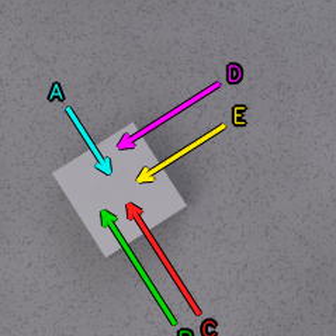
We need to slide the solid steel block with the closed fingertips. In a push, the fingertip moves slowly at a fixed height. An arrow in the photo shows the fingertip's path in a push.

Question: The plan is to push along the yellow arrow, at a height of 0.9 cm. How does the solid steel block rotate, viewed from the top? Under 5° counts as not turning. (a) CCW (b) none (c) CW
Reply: b
